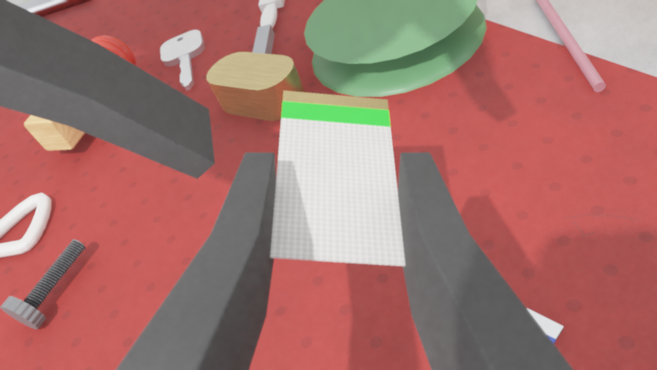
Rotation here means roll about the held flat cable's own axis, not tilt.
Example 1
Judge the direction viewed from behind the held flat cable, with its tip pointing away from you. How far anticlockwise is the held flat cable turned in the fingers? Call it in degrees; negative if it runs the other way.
-7
